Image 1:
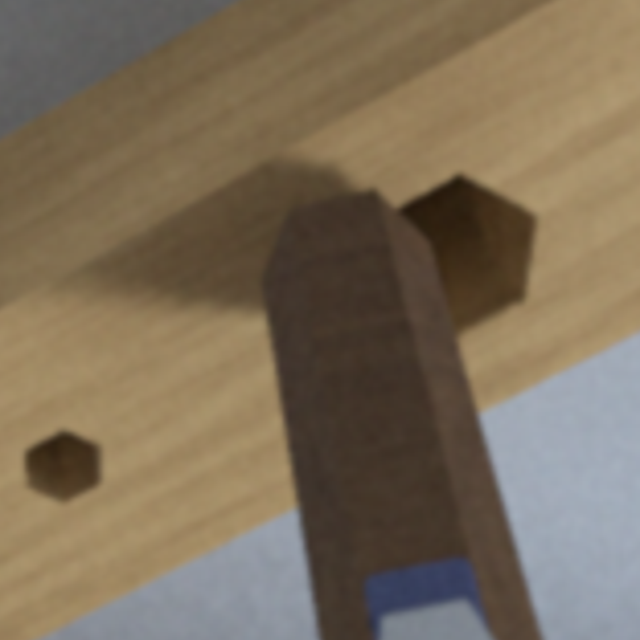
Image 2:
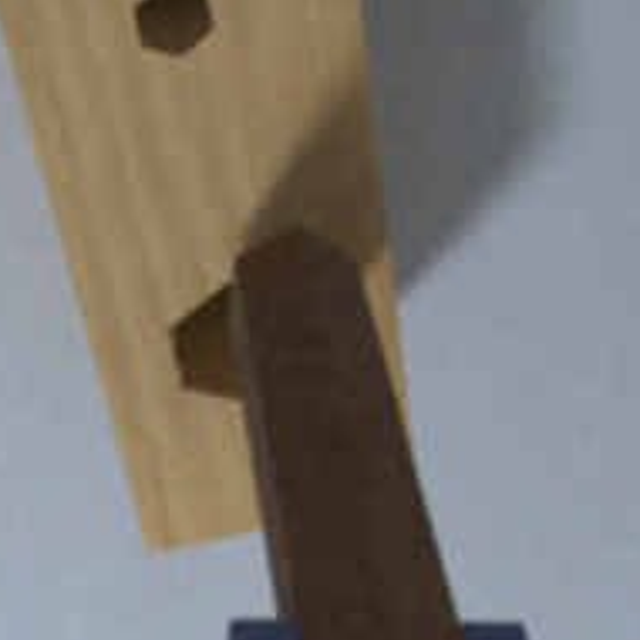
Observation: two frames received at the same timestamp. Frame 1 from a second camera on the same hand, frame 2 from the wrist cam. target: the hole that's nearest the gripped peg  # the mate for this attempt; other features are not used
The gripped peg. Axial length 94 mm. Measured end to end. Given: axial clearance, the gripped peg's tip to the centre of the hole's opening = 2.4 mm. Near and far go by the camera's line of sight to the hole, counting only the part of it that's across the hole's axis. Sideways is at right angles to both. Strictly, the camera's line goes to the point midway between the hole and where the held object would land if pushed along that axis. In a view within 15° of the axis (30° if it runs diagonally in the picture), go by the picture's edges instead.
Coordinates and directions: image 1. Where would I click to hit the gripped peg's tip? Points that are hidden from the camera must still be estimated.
(343, 259)
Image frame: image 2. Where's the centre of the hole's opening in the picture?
(240, 345)
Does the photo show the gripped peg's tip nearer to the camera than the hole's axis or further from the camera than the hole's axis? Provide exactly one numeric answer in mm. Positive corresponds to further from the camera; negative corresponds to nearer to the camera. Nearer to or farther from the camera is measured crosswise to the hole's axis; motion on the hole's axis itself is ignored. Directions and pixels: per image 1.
-6.7
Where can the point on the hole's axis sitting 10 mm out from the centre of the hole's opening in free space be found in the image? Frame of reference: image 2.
(250, 396)
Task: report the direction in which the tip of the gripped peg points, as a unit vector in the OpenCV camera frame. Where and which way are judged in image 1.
[0.00, -0.66, 0.75]
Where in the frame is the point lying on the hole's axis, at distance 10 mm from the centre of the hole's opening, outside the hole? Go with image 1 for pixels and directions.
(473, 310)
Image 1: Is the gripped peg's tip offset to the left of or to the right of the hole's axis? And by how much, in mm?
8.8 mm left
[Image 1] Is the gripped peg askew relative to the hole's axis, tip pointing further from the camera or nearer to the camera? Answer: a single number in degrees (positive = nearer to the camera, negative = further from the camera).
+1
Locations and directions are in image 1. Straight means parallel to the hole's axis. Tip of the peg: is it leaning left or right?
Right.
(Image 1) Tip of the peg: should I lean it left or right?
Left.
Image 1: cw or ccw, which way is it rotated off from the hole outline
cw
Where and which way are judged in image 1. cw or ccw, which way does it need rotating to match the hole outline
ccw
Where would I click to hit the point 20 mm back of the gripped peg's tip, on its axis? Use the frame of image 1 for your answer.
(369, 372)
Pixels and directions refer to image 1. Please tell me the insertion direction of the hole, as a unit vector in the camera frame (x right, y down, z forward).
[-0.08, -0.61, 0.79]
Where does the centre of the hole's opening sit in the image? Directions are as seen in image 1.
(448, 262)
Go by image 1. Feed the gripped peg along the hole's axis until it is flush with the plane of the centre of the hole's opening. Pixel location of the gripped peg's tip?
(339, 248)
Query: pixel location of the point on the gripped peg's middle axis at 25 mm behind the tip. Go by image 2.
(317, 406)
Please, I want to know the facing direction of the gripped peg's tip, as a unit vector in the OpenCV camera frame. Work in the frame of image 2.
[0.00, -0.66, 0.75]
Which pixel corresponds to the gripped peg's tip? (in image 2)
(291, 286)
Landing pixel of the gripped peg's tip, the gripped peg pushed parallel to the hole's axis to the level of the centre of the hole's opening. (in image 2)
(288, 274)
